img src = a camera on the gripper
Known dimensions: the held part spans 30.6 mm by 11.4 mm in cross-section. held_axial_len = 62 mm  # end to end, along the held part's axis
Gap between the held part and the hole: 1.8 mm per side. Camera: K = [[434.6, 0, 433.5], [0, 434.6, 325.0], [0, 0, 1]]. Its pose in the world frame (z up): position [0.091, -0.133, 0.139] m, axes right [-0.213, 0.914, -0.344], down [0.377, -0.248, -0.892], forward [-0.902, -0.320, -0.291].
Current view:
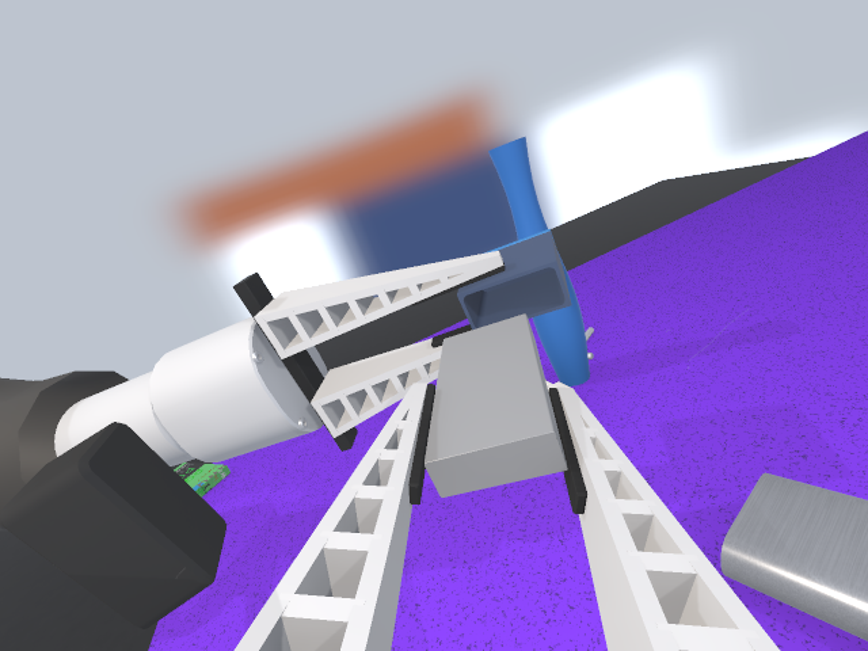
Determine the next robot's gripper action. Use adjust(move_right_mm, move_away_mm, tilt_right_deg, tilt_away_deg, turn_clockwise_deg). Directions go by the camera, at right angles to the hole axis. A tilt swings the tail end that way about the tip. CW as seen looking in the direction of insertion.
adjust(7.2, -11.7, -5, 3, -2)
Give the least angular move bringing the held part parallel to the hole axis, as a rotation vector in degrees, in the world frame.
[-1, 1, -5]
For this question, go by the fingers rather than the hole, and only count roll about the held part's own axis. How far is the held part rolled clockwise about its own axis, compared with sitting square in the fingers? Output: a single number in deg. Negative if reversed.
-20.6
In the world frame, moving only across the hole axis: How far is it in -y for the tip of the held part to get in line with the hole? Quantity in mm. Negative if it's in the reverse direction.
-11
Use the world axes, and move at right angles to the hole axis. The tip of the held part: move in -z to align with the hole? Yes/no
no
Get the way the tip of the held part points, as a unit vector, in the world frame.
[-0.99, -0.10, 0.09]
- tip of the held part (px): (488, 340)
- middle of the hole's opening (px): (513, 300)
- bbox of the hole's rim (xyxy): [461, 265, 566, 331]
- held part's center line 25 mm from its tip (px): (490, 377)
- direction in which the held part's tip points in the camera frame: [0.09, -0.43, 0.90]
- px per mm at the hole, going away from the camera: 2.5
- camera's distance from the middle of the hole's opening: 15.9 cm
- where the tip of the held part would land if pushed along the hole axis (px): (490, 326)
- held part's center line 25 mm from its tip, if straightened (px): (483, 380)
